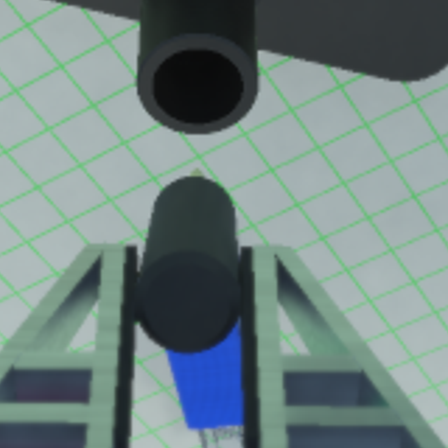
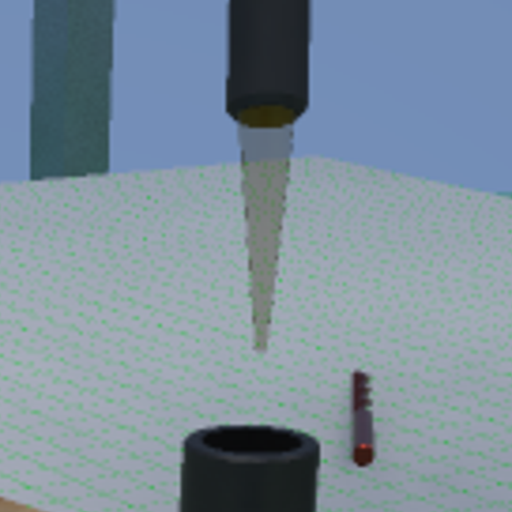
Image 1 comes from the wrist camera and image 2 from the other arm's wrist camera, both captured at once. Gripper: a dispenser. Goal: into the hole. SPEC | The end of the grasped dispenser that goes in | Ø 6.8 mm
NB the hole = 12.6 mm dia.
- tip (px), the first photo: [196, 173]
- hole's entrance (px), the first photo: [197, 87]
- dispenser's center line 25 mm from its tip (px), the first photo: [194, 210]
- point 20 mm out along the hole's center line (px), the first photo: [197, 178]
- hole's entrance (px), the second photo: [251, 440]
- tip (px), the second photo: [260, 350]
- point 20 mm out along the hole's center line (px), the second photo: [263, 273]
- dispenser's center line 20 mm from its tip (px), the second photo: [265, 182]
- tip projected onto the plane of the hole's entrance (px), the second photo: [253, 452]
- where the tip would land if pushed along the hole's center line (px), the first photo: [197, 119]

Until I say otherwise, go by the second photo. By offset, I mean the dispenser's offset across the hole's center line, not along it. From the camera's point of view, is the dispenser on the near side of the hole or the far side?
The near side.

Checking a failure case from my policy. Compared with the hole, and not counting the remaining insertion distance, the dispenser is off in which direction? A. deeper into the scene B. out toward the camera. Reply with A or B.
B

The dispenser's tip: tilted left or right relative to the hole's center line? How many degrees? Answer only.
2 deg right

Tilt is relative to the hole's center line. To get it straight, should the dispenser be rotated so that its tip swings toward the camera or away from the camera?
Away from the camera

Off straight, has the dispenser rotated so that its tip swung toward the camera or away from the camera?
Toward the camera

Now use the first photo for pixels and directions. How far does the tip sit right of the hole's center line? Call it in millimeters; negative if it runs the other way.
0.0

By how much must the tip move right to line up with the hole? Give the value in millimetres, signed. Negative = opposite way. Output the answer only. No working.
0.0
